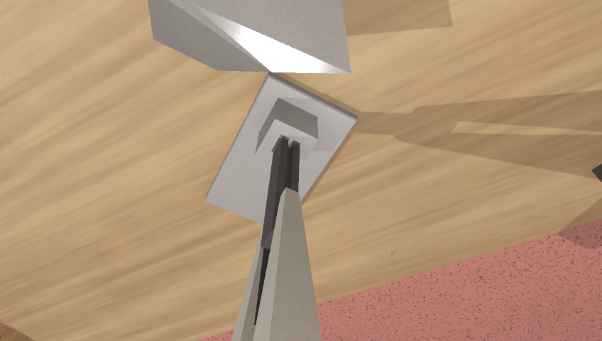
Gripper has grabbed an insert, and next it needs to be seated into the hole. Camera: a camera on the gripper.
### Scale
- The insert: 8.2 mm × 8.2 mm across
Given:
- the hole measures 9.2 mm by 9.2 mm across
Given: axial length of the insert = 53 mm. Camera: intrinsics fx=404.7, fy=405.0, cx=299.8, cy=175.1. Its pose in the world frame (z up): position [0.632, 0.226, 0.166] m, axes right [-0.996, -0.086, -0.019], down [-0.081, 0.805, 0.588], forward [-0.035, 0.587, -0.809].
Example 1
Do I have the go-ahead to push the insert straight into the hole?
Yes. It's lined up and straight, so guide it straight in.
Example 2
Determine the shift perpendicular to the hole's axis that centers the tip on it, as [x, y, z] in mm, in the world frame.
[0.3, 0.0, 0.0]
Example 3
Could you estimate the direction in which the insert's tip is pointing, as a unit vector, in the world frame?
[0.00, 0.00, -1.00]
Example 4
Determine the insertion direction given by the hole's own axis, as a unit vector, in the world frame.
[0.00, 0.00, -1.00]
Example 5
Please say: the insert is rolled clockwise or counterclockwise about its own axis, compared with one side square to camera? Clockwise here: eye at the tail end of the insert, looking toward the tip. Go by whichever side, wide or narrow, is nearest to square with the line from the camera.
Clockwise
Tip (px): (286, 149)
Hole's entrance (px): (285, 147)
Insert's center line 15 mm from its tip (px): (284, 170)
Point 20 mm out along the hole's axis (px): (283, 175)
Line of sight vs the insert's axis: 32°
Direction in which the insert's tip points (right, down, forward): [0.02, -0.59, 0.81]
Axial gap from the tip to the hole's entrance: 0.1 cm
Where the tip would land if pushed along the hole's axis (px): (286, 147)
